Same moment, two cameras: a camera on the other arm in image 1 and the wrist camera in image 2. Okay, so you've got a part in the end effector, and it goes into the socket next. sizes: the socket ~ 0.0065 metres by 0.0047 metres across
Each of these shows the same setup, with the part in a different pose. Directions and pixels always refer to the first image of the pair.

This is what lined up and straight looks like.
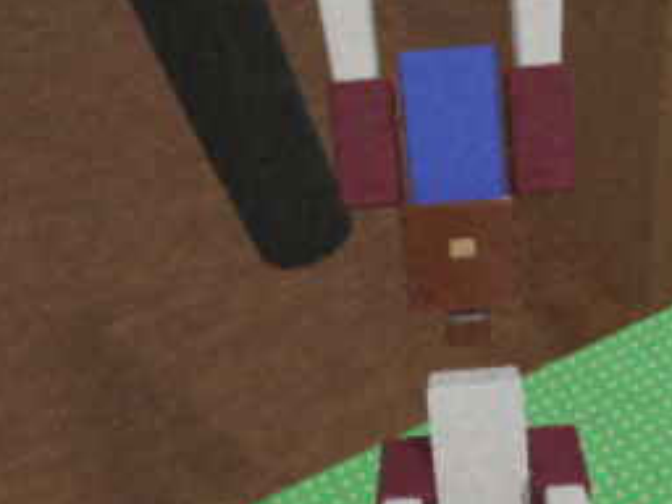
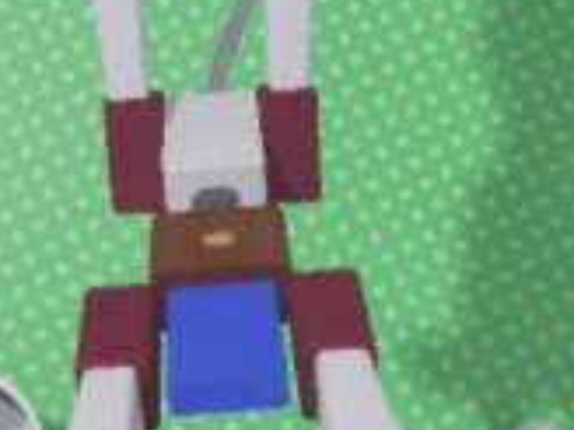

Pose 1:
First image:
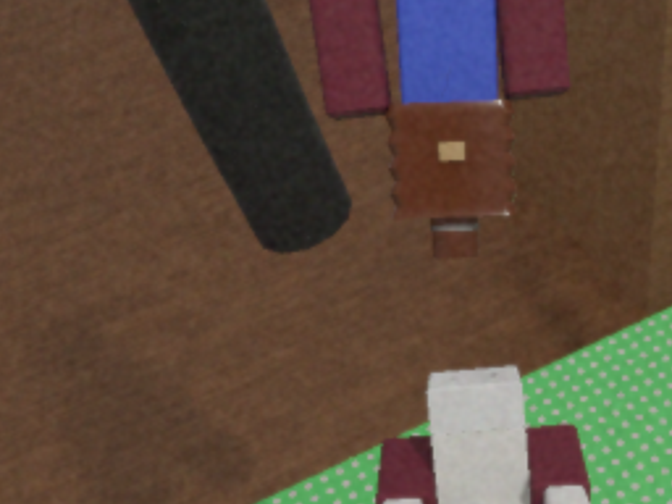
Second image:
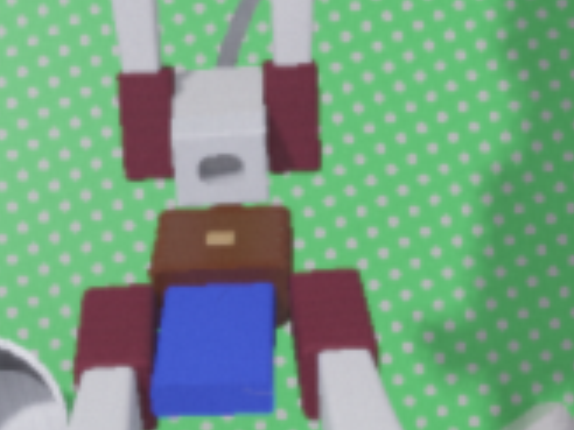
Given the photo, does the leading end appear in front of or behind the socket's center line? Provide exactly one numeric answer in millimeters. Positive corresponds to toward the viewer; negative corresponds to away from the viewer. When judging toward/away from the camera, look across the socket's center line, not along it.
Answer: 1

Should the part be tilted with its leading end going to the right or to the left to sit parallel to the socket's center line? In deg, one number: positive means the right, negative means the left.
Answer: 3

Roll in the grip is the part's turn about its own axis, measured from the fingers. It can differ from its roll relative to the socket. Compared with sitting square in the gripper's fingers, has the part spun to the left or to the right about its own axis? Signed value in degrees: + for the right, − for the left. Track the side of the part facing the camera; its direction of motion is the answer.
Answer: 0

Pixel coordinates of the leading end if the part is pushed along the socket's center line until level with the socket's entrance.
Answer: [467, 379]

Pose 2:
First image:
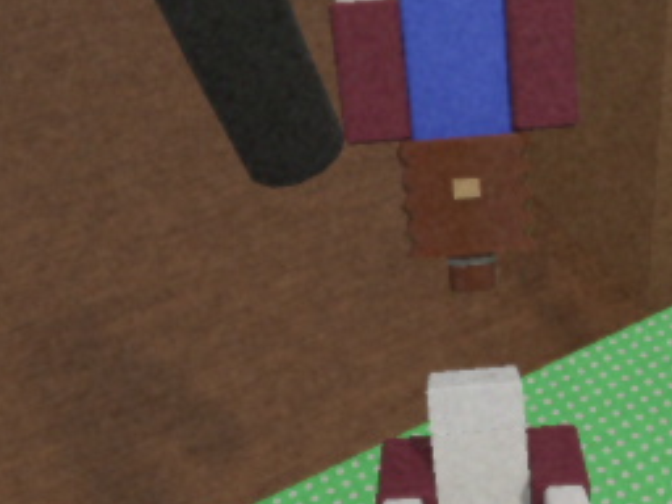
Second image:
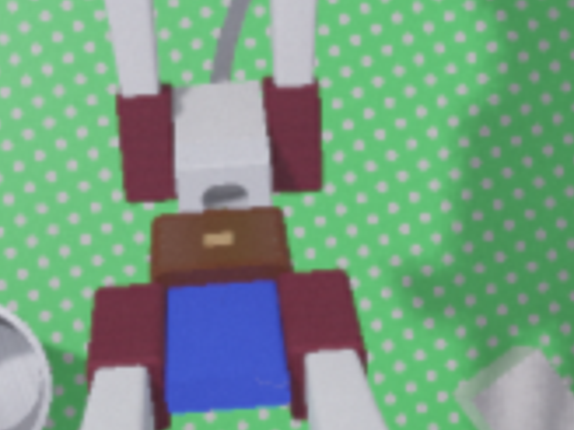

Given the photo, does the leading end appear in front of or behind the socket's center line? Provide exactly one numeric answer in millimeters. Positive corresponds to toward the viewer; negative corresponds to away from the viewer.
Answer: 5

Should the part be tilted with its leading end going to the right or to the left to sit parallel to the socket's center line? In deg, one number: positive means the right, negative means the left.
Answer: 0

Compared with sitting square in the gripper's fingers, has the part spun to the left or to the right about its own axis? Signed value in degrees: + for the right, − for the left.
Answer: 0

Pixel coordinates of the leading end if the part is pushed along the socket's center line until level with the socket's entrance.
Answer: [481, 383]

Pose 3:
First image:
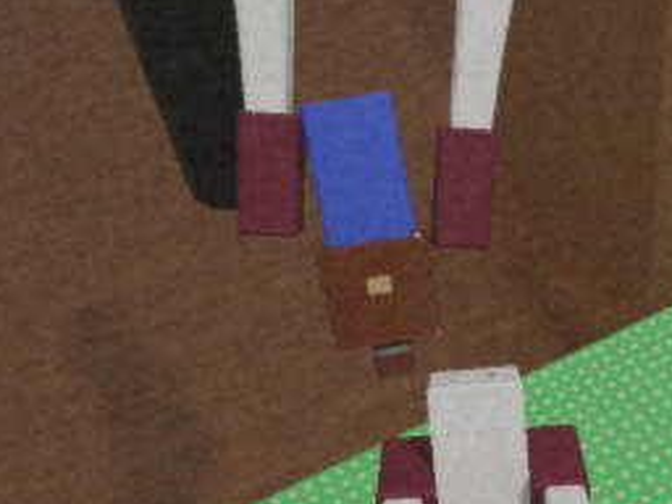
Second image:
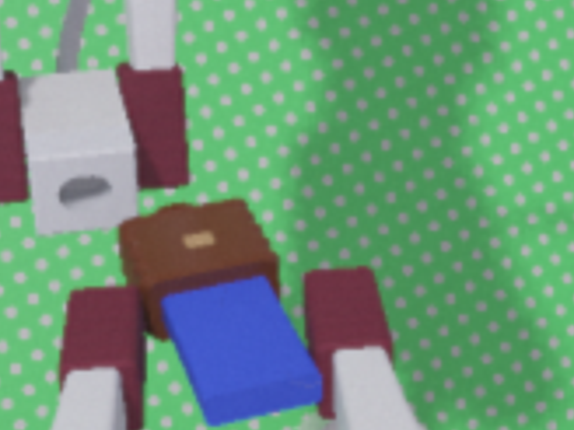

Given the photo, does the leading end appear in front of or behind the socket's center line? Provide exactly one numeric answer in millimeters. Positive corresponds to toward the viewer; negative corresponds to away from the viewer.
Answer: -5

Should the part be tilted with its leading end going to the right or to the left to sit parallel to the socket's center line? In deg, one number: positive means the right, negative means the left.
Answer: -5

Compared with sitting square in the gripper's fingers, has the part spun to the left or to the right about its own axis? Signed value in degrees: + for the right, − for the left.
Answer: 0

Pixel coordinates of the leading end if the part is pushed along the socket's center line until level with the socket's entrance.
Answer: [398, 376]

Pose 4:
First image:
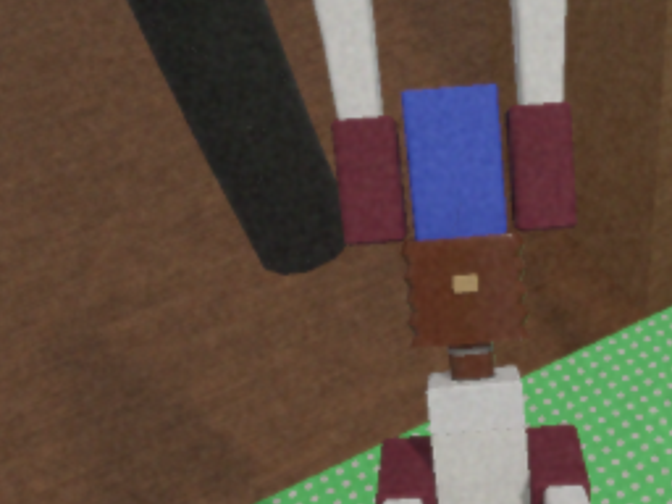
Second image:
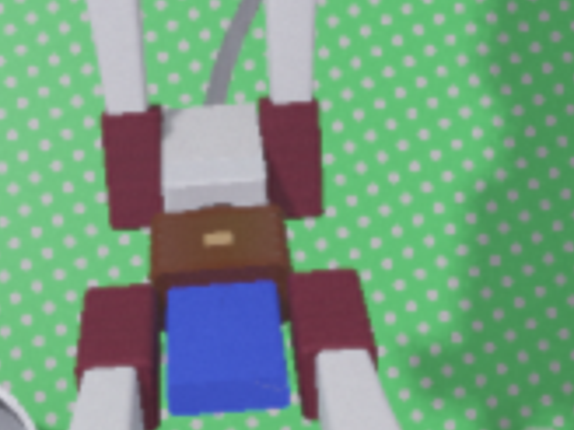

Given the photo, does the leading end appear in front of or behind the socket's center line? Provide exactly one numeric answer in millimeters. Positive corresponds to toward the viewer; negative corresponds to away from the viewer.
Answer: 0

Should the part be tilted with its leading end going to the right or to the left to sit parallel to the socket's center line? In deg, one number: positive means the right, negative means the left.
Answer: 0

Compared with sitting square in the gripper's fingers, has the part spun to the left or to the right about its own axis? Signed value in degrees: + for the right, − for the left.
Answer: 0

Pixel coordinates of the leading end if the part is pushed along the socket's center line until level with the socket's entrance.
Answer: [473, 377]

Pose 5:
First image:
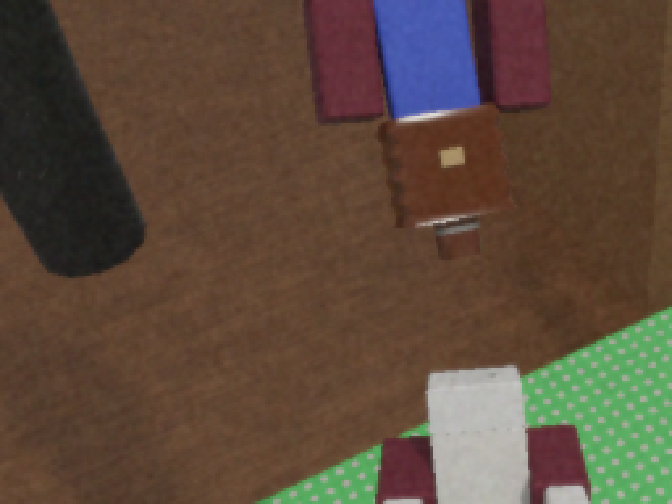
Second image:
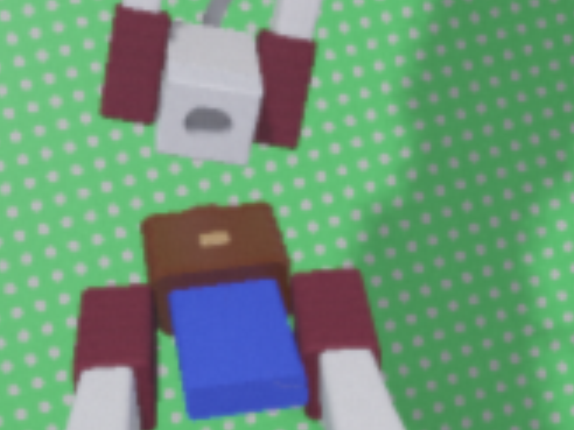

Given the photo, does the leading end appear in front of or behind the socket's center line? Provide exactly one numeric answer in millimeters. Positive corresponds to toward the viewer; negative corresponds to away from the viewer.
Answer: -6

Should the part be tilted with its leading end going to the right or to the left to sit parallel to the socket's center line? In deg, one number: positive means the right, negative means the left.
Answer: -5

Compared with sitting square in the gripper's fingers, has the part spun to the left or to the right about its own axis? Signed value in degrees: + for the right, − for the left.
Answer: 0

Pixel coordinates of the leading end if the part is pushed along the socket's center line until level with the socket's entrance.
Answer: [471, 368]
